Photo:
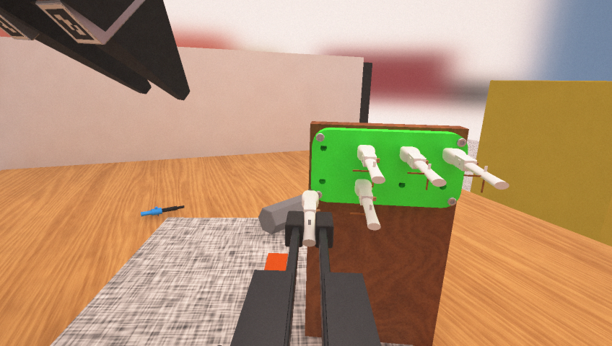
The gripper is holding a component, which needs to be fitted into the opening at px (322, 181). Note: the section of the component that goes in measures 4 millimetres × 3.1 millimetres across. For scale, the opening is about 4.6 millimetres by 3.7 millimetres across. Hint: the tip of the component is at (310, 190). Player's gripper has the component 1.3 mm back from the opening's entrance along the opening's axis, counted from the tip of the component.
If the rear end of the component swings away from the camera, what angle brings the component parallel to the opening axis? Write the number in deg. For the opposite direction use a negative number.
+1
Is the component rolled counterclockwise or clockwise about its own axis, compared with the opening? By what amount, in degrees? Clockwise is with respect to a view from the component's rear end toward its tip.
Can't tell exactly from this view: probably between 29 deg clockwise and 15 deg counterclockwise. I'd look again from closer, or from another side.
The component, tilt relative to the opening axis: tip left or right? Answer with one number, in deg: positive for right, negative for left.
-3
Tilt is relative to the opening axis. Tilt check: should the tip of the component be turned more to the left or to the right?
right
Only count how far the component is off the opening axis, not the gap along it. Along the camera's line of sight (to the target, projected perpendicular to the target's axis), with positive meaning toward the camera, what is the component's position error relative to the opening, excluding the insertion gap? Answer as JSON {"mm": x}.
{"mm": -8.1}
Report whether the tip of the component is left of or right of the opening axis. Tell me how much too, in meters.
left, 0.0072 m
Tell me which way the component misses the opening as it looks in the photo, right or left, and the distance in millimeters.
Left, 7.2 millimeters
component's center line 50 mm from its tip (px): (309, 219)
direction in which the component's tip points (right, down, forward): [0.02, -0.27, 0.96]
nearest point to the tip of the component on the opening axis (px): (322, 181)
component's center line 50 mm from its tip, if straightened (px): (304, 220)
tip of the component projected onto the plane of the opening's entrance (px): (310, 190)
